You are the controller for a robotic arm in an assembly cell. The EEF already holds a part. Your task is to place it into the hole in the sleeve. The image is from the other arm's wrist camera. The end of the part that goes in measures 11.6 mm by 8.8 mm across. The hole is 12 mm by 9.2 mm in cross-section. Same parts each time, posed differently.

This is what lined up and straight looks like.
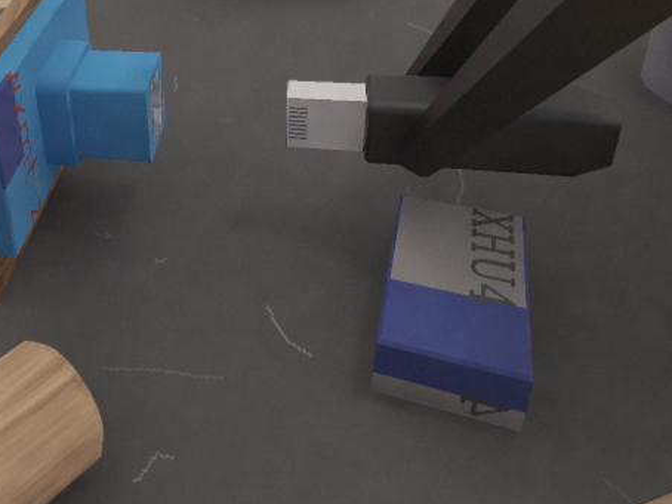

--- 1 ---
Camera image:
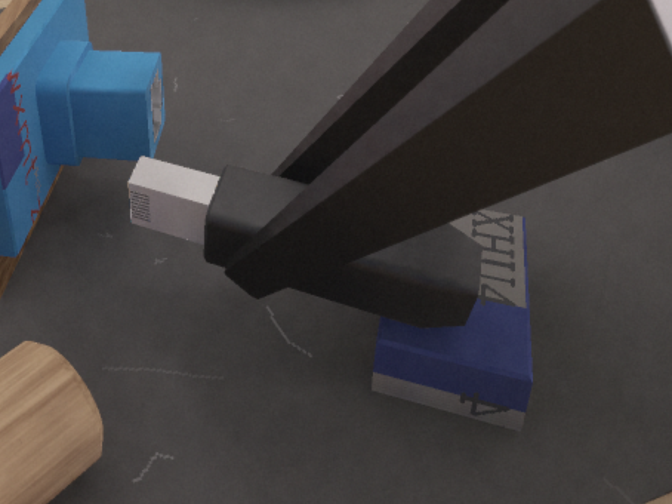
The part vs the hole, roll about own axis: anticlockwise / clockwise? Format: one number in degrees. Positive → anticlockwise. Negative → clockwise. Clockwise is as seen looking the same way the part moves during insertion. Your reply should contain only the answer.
+12.0
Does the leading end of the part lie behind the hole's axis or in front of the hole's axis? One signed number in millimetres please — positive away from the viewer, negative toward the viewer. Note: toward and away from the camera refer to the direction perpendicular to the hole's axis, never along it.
-22
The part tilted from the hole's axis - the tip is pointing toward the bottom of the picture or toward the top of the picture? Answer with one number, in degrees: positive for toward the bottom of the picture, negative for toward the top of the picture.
-10.4
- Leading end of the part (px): x=135, y=189
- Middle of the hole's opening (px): x=156, y=106

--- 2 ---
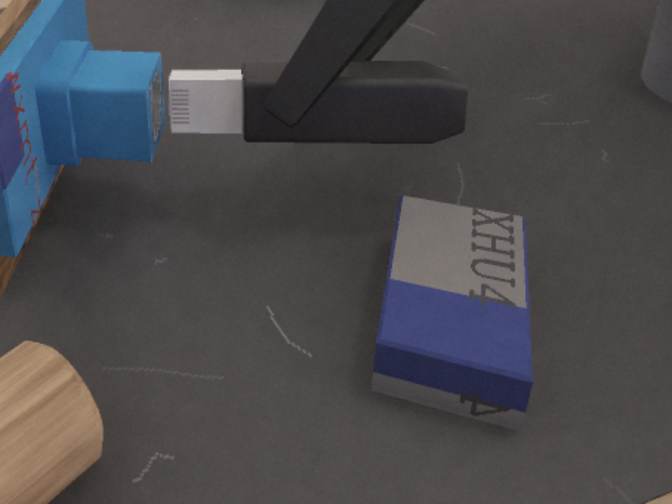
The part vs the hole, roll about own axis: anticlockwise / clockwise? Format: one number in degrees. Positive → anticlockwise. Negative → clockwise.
-12.1
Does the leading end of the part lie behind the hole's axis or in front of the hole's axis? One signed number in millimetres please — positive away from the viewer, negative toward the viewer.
-1
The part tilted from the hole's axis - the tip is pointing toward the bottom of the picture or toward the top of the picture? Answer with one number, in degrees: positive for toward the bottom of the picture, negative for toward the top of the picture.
+2.9
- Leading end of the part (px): x=170, y=101
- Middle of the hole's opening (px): x=156, y=106

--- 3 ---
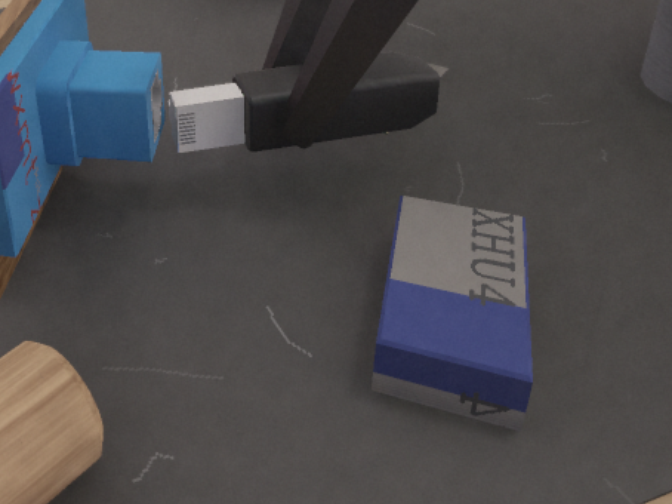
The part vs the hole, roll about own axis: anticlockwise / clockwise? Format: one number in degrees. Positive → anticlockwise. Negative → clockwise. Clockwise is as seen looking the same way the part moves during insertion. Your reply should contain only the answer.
-2.0
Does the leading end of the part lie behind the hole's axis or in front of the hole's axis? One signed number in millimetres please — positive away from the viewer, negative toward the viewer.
+5
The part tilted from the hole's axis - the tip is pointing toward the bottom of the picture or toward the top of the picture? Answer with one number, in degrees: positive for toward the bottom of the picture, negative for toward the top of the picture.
+11.4
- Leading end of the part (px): x=173, y=122
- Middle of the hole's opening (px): x=156, y=106

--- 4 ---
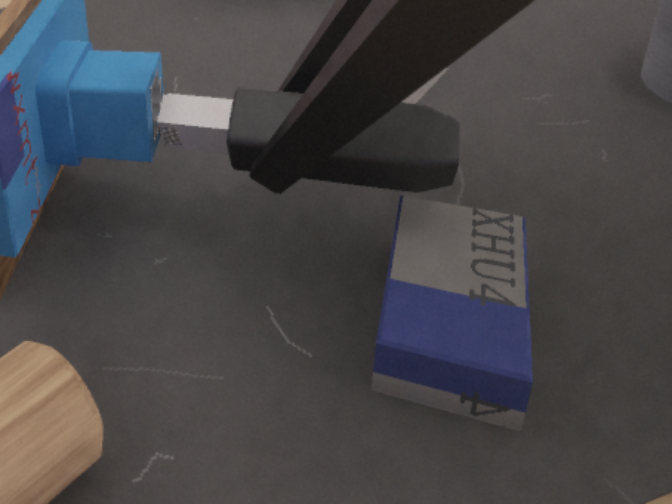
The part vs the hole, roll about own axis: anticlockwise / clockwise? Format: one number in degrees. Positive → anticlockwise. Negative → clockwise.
+28.8
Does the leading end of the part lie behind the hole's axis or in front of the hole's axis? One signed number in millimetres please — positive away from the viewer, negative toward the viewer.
+2
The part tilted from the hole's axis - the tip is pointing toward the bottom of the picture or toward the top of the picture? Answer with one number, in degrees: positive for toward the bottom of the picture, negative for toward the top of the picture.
-2.7
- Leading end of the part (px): x=163, y=121
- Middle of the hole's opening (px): x=156, y=106

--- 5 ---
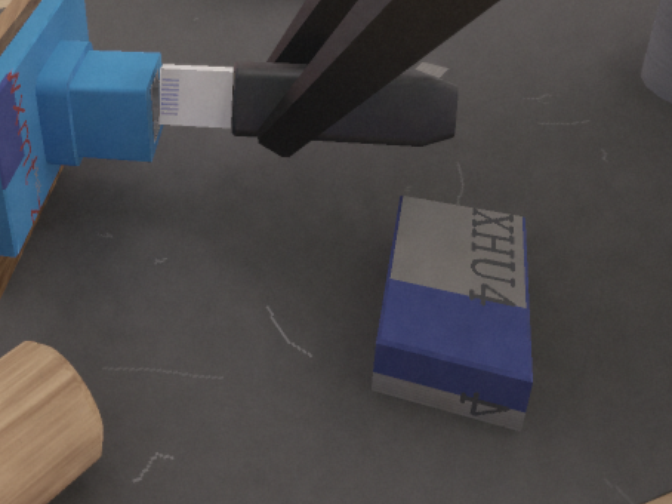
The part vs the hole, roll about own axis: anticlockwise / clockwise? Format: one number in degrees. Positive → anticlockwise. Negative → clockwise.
-21.8
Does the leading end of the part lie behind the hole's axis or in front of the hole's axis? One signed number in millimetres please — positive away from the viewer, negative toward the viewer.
-3
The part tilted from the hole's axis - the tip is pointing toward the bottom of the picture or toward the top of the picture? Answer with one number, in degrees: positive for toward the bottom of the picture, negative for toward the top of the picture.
-0.1
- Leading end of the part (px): x=160, y=93
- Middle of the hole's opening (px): x=156, y=106

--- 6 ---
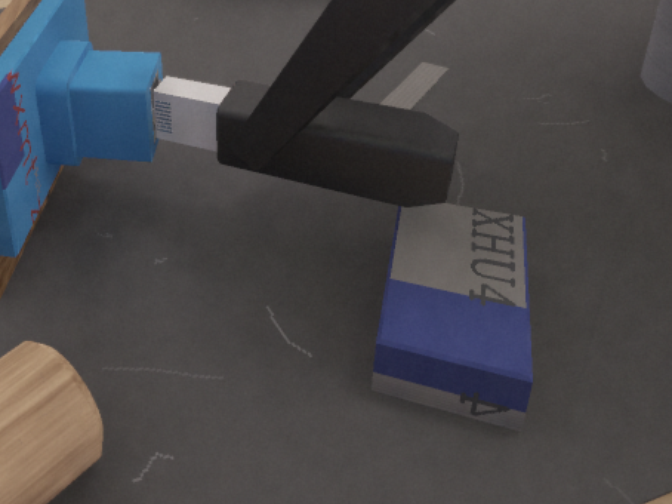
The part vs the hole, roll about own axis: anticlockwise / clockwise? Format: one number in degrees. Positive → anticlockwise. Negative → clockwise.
+0.3
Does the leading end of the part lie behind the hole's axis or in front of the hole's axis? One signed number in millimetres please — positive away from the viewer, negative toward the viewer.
0
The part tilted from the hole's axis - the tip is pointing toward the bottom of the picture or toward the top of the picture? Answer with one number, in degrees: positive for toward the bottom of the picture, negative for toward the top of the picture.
-8.0
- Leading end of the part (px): x=160, y=106
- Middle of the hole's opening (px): x=156, y=106

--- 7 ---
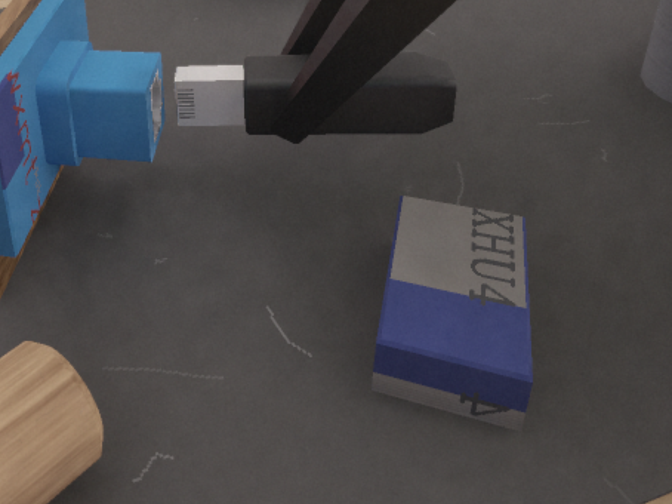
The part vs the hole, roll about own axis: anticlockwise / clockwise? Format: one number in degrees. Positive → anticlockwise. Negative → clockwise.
0.0
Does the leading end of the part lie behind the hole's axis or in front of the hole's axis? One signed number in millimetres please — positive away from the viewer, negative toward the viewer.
+10
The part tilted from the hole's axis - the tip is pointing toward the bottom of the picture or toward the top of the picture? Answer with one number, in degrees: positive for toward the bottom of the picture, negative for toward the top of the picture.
+3.9
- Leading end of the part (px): x=177, y=96
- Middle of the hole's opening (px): x=156, y=106
